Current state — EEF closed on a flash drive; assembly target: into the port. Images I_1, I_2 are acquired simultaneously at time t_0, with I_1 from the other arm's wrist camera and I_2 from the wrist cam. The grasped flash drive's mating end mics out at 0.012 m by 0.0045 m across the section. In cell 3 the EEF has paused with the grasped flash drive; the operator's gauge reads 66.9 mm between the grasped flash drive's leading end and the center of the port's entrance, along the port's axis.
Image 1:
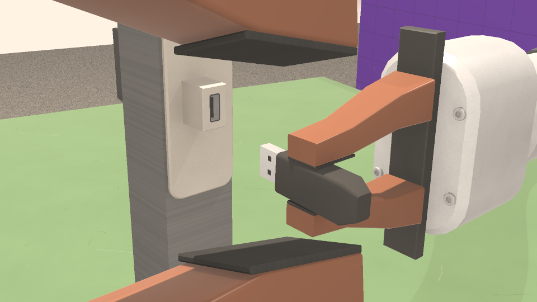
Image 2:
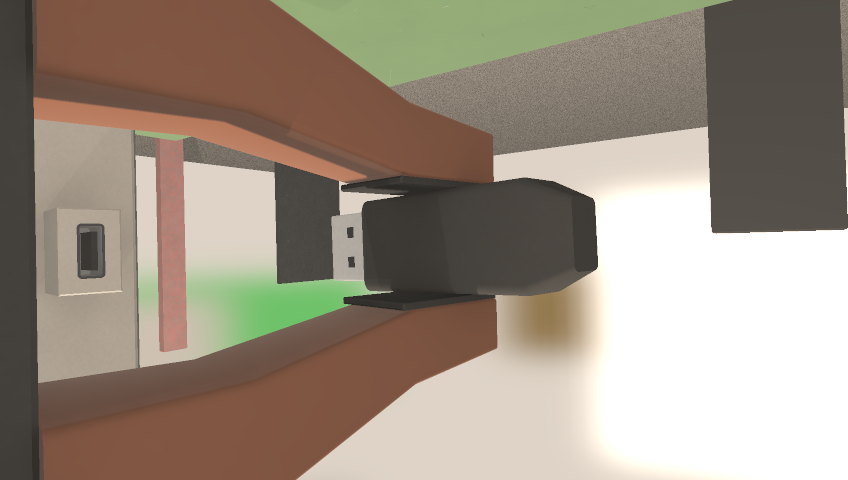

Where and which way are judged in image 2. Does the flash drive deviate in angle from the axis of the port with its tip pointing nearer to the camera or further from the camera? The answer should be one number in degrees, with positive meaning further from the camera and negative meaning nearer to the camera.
-1.4
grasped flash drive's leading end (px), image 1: x=264, y=159
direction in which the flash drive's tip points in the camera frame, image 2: [-0.72, 0.05, 0.70]
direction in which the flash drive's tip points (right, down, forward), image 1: [-0.63, -0.29, 0.72]
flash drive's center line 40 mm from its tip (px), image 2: x=522, y=237
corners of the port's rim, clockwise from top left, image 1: x=210, y=96, x=218, y=94, x=219, y=119, x=210, y=121
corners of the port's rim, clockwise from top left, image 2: x=79, y=226, x=101, y=226, x=102, y=275, x=80, y=276
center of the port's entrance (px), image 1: x=214, y=107
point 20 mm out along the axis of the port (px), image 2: x=114, y=249

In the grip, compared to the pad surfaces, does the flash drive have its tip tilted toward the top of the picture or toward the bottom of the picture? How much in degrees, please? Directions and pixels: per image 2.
down, 1.6 degrees

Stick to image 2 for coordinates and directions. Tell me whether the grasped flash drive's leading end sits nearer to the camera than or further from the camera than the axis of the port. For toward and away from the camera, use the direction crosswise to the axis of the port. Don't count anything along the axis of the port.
further

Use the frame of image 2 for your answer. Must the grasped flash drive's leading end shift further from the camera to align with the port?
no

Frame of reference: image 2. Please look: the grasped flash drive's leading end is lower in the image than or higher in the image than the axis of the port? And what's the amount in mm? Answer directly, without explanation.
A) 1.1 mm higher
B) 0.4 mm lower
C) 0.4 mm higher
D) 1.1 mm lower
D
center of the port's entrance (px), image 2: x=91, y=251
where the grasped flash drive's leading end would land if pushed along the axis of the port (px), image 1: x=166, y=116
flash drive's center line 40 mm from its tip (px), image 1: x=342, y=197
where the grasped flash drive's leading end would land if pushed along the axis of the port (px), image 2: x=199, y=251
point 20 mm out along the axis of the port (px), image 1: x=241, y=117
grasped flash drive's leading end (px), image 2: x=341, y=248
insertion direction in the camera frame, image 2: [-0.70, 0.03, 0.71]
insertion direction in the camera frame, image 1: [-0.65, -0.27, 0.71]

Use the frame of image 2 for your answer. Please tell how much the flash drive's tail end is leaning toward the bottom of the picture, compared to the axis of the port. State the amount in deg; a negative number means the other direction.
-1.2

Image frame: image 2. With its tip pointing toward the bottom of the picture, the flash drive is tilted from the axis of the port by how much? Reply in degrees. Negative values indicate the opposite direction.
1.2
